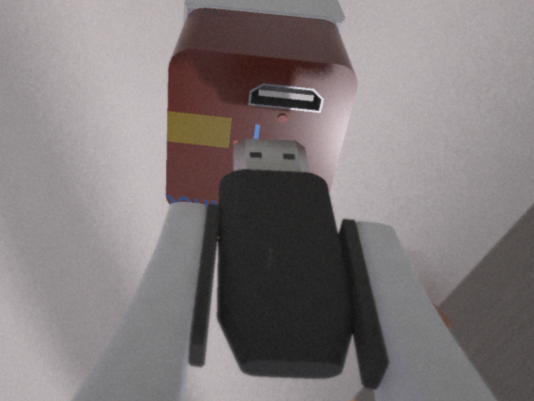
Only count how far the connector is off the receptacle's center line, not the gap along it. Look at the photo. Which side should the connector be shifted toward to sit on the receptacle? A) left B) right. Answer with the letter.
B
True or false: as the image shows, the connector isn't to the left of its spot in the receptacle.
False
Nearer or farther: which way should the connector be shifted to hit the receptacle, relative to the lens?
Nearer
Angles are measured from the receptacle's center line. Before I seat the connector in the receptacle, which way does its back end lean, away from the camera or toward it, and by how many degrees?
Away from the camera, by 9.4 degrees.
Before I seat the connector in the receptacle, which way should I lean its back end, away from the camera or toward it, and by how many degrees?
Toward the camera, by 9.4 degrees.
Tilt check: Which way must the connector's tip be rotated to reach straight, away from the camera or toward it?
The tip must be rotated 9.4° away from the camera.
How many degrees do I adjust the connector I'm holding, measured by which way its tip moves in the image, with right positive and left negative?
2.8°
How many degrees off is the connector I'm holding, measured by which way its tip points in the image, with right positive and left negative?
-2.8°
